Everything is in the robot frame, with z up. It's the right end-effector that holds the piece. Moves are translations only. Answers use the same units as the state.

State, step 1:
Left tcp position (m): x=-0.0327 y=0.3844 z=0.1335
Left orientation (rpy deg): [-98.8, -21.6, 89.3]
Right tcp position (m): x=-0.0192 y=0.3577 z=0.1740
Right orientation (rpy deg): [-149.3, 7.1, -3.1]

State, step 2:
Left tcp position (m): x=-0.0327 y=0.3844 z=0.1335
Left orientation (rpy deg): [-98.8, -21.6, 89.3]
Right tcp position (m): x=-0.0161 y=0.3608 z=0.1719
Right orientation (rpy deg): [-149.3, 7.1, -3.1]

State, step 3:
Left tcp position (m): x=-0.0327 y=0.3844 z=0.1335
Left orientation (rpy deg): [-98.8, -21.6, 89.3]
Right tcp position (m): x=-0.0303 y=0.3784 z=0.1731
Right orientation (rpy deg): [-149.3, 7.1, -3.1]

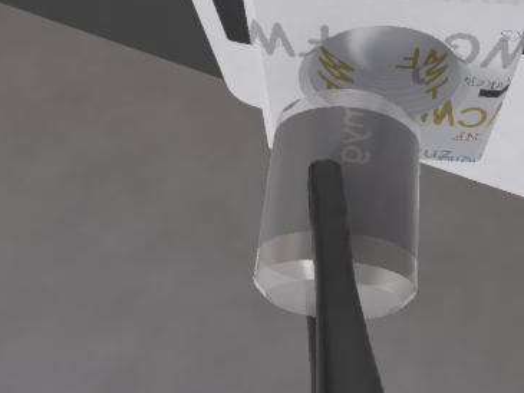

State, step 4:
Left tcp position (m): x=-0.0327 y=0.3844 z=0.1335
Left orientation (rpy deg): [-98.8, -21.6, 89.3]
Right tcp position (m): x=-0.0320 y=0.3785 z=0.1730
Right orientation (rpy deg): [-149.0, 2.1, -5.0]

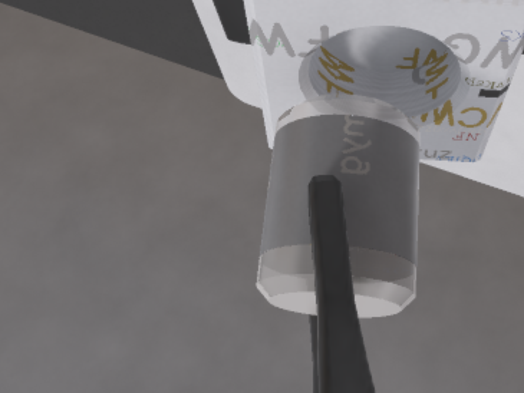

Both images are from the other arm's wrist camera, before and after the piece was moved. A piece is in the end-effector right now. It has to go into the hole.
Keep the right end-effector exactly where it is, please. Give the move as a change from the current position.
x=0.0000 y=0.0000 z=0.0000
